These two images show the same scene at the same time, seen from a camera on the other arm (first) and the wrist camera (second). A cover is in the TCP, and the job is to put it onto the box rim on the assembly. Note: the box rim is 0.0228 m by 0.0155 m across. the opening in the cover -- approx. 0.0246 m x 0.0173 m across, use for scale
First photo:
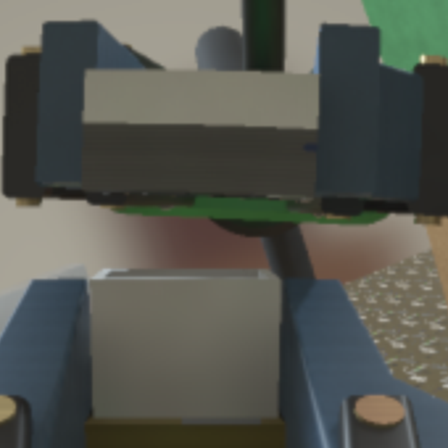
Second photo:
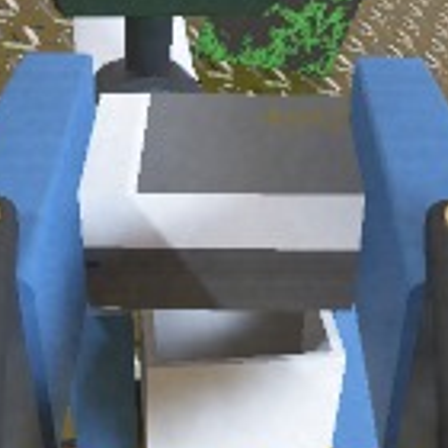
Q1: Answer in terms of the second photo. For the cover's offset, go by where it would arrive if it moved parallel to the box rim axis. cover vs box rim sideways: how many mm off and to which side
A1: 2.4 mm, left
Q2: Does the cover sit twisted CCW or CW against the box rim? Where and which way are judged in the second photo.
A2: It sits twisted 8° CW.
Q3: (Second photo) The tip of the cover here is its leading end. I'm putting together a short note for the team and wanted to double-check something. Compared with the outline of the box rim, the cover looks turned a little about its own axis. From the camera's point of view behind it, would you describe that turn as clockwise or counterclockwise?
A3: Clockwise
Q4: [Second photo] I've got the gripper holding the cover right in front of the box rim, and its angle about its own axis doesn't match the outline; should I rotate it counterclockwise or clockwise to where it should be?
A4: Rotate it 8° counterclockwise.
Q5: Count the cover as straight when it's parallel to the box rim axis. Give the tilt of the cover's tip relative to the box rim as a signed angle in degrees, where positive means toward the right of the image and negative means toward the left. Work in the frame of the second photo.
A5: +2°
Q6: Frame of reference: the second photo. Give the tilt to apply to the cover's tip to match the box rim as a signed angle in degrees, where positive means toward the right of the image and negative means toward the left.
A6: -2°
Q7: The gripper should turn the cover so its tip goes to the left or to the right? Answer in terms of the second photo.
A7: So the tip goes to the left.
